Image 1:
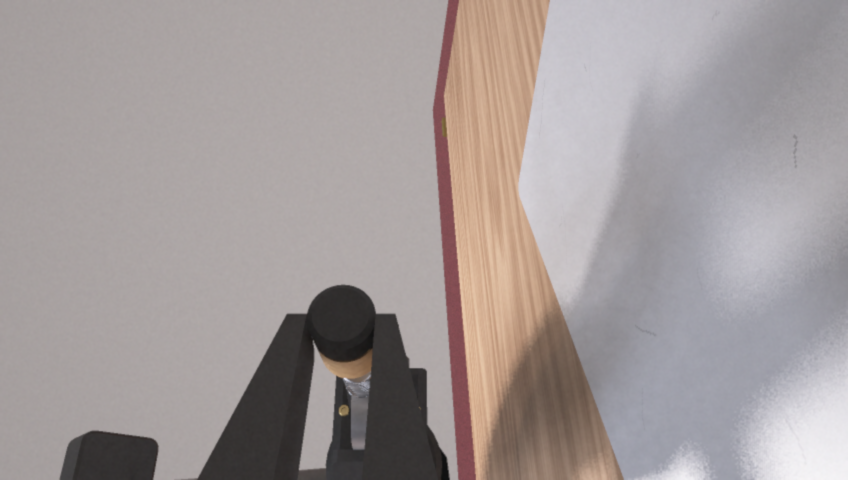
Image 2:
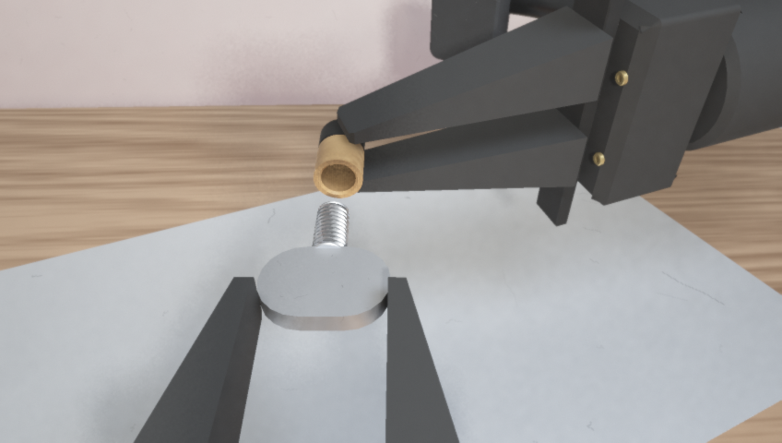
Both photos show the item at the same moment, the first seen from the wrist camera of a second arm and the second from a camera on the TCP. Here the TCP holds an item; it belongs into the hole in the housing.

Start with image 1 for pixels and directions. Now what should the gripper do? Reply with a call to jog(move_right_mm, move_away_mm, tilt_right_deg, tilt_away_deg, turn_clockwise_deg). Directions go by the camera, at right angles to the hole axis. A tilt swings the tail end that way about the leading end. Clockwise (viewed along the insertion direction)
jog(0.0, -0.2, 0, 0, 0)
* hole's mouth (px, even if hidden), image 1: (351, 348)
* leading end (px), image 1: (356, 365)
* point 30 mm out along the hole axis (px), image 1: (361, 380)
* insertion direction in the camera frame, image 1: [0.00, -0.46, -0.89]
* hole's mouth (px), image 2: (338, 179)
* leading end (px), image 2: (333, 212)
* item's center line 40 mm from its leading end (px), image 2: (321, 318)
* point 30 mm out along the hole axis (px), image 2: (330, 245)
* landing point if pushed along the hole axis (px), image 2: (337, 179)
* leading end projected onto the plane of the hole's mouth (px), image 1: (351, 347)
